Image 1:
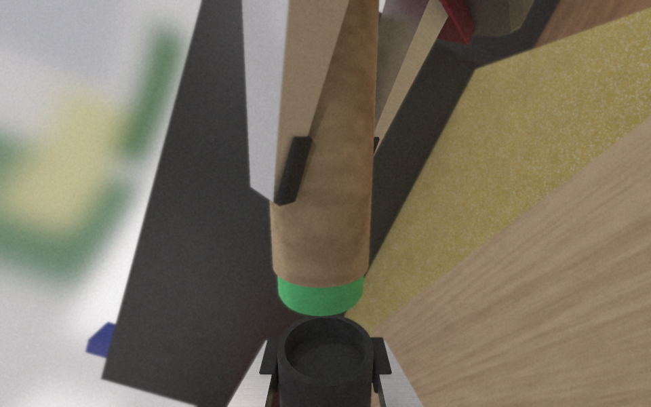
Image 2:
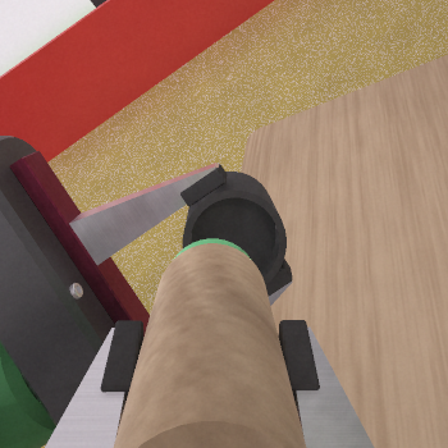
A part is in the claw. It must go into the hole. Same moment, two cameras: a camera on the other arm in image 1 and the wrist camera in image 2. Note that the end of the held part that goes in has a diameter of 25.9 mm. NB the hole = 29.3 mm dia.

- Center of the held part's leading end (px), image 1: (320, 290)
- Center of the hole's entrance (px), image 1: (325, 344)
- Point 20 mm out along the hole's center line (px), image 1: (325, 294)
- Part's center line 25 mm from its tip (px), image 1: (320, 212)
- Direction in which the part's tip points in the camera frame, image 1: [0.00, 0.97, 0.24]
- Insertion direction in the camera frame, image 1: [0.00, 0.97, 0.24]
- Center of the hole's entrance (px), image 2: (234, 242)
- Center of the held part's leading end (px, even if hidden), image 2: (212, 284)
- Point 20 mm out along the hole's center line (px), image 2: (237, 264)
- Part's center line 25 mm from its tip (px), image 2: (211, 327)
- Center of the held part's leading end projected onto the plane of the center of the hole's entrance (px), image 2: (212, 253)
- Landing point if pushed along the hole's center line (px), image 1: (321, 361)

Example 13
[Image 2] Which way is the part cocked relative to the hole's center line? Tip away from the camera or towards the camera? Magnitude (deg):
0°

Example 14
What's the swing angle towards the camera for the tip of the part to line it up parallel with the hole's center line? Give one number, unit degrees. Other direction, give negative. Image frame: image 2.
0

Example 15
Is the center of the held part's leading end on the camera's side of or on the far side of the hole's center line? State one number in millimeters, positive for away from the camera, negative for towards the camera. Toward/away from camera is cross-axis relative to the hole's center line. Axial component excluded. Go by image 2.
3
